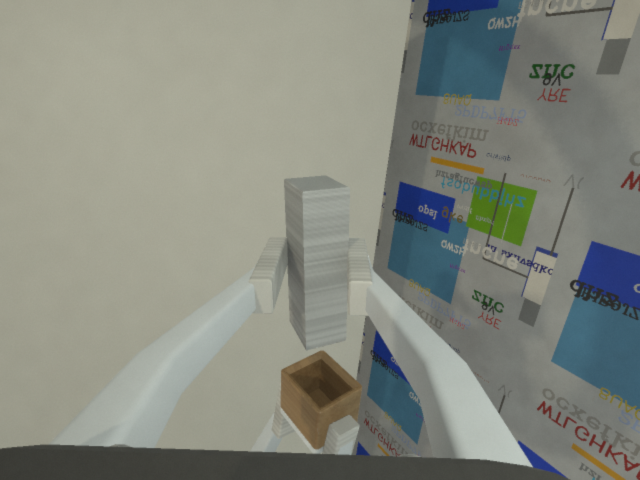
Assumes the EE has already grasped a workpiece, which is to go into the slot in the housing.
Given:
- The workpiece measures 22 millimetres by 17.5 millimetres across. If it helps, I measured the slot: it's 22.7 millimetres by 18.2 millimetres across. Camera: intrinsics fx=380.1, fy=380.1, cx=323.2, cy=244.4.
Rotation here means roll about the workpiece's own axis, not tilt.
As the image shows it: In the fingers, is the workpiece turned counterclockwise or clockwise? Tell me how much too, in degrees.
Counterclockwise, 24 deg
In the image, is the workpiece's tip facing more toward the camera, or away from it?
Away
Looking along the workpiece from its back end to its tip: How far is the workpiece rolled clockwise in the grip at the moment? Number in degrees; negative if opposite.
-24
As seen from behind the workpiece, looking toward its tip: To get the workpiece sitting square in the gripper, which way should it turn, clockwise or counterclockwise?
Clockwise
